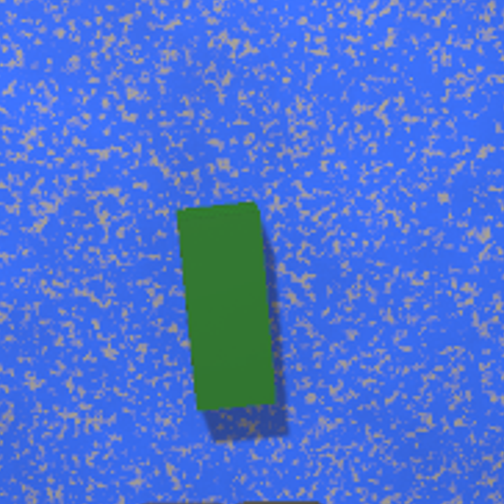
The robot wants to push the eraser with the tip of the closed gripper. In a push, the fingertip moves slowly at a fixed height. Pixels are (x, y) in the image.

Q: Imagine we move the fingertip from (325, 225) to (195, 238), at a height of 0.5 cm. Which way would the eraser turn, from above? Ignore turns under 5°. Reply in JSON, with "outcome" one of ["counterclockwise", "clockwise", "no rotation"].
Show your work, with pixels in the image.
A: In the image, it goes mostly left.
The center of mass is at (226, 306).
The push's line passes above the center of mass.
Pushing left, above the center of mass, turns it counterclockwise.
Answer: {"outcome": "counterclockwise"}
